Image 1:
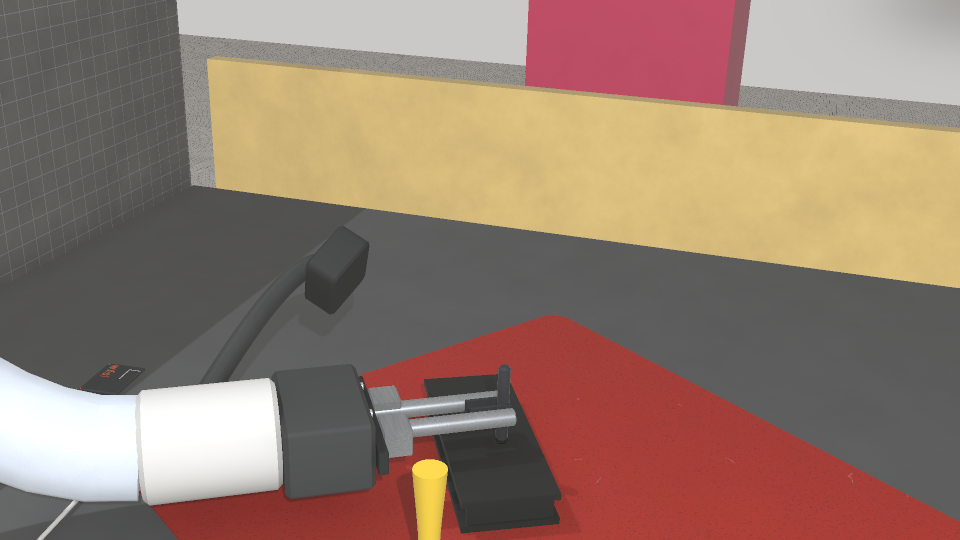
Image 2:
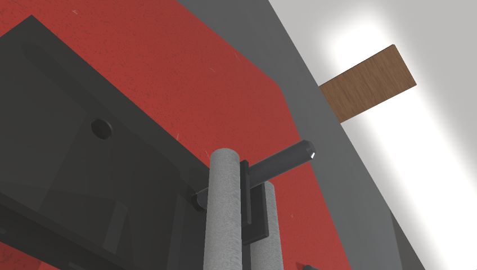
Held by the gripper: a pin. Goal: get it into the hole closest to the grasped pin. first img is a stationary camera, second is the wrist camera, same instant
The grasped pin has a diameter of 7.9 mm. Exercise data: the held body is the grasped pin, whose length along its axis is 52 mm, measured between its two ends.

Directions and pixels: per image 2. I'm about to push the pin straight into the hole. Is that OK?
Yes. It's lined up and straight, so slide it straight in.

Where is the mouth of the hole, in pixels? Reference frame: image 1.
[501, 440]

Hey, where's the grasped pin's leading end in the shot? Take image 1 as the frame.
[501, 438]

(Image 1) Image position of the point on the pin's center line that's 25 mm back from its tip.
[503, 404]

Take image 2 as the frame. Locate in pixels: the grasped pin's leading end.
[201, 201]

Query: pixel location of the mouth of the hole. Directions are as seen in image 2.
[198, 202]

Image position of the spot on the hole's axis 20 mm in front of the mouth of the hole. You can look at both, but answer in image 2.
[236, 184]

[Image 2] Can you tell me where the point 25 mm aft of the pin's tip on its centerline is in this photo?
[249, 177]

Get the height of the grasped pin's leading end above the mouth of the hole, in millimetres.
1

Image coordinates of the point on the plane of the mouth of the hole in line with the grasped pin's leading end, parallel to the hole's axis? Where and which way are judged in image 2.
[198, 202]

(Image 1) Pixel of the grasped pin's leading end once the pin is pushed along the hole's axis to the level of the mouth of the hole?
[501, 440]
